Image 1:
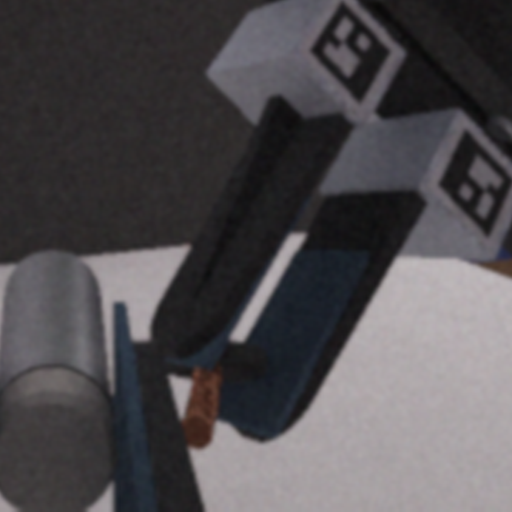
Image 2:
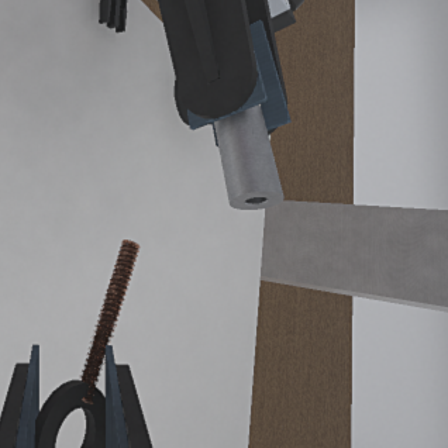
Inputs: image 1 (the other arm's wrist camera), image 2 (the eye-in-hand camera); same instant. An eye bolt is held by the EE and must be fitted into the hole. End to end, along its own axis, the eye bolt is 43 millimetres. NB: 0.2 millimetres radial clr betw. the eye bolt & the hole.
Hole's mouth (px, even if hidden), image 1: [52, 299]
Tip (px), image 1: [197, 432]
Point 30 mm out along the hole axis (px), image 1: [52, 191]
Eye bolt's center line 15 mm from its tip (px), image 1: [204, 395]
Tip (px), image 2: [131, 243]
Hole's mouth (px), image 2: [256, 201]
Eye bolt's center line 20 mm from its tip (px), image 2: [99, 346]
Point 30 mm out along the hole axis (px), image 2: [292, 365]
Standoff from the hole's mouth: 8 mm
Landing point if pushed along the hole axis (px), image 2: [128, 203]
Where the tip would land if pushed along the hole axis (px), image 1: [209, 482]
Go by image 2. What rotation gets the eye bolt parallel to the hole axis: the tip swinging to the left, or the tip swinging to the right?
Left
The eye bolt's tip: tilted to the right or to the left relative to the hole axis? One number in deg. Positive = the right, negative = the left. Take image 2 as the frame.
20.6
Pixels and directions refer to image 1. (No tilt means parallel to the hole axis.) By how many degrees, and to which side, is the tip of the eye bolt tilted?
9.6° to the left
